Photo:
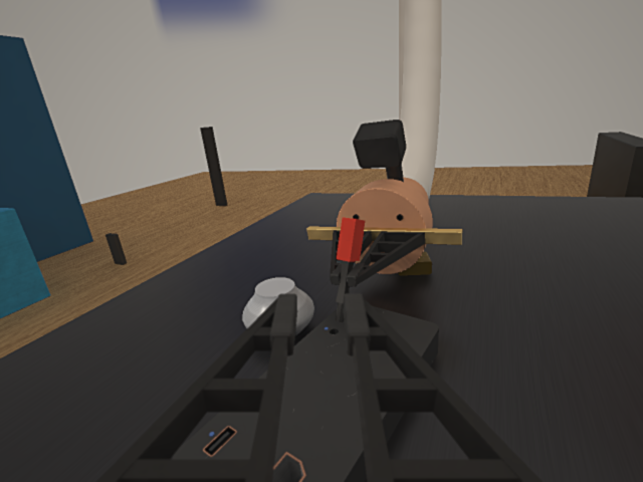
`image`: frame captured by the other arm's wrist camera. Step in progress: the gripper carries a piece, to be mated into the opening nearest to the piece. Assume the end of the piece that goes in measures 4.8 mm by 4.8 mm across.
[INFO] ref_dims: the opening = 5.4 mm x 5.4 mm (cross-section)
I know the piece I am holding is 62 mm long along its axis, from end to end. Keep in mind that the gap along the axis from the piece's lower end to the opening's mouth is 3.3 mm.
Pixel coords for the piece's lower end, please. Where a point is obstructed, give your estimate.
[339, 320]
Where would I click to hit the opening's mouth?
[333, 331]
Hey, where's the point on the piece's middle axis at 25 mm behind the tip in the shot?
[345, 280]
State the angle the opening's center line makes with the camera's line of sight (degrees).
55
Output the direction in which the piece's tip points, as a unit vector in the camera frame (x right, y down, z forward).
[-0.14, 0.99, 0.06]
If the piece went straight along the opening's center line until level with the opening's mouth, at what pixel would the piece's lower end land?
[339, 325]
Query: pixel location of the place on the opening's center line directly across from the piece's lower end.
[333, 326]
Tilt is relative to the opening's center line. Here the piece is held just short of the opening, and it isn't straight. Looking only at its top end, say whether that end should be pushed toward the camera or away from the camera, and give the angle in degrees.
Toward the camera, 17°
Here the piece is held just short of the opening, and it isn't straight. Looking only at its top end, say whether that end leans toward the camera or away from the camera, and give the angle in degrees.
Away from the camera, 17°
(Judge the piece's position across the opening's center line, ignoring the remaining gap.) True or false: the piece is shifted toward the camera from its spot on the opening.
False
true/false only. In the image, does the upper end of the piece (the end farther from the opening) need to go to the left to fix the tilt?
true
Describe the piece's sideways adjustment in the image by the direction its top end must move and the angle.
Left, 13°
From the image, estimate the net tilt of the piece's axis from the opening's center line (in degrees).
21
